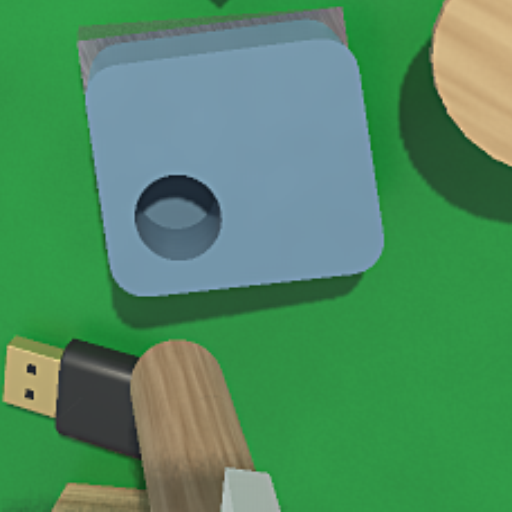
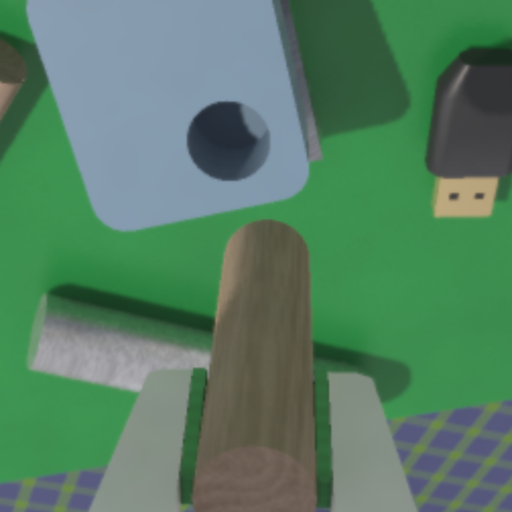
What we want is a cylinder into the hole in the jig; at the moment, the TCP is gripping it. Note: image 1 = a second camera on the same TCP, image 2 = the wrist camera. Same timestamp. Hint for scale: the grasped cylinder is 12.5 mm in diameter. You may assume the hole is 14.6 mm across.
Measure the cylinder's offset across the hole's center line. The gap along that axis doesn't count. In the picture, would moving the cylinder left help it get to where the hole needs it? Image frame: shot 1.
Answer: No
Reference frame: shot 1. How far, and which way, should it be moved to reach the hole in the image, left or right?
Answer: 2.1 mm right
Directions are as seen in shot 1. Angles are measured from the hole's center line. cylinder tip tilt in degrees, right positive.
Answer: -6
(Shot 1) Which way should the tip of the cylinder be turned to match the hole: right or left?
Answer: Right
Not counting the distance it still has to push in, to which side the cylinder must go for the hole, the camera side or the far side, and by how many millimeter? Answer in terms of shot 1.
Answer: To the camera side, 7.1 mm.
